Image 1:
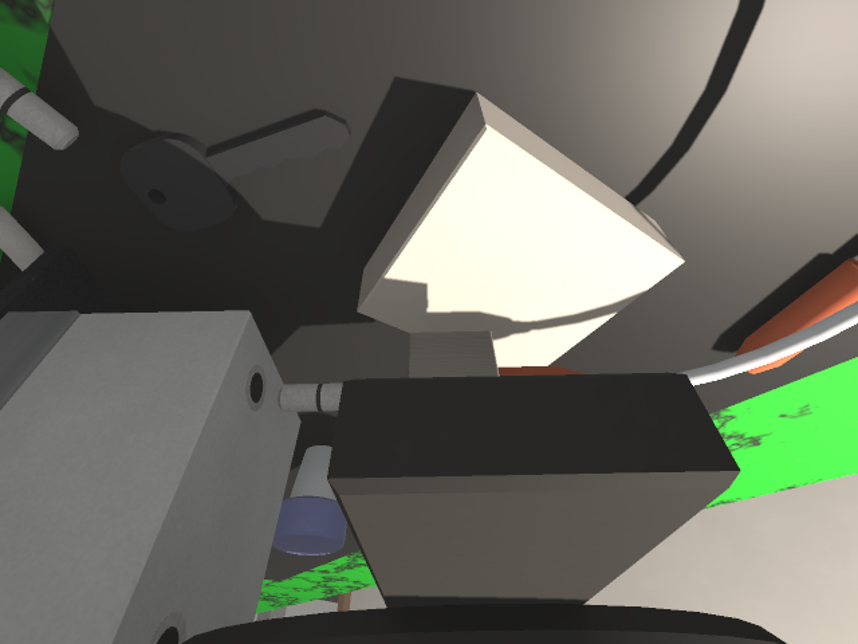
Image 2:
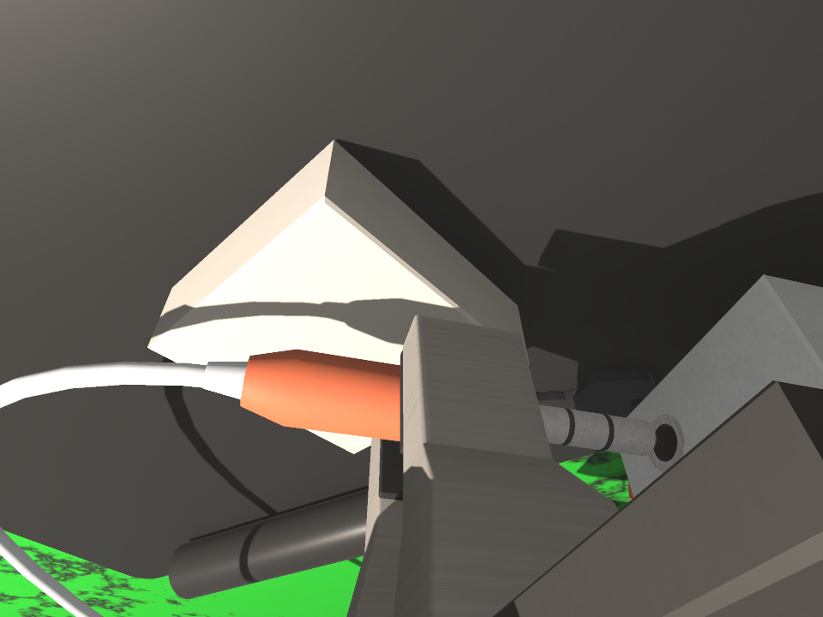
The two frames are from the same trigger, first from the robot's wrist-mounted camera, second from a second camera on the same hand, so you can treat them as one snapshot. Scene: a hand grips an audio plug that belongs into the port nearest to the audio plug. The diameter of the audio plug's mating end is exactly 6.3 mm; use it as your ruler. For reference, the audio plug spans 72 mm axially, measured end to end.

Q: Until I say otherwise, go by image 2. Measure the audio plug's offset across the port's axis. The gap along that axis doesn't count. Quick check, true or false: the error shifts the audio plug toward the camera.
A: True

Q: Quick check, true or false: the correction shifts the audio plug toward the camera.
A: False
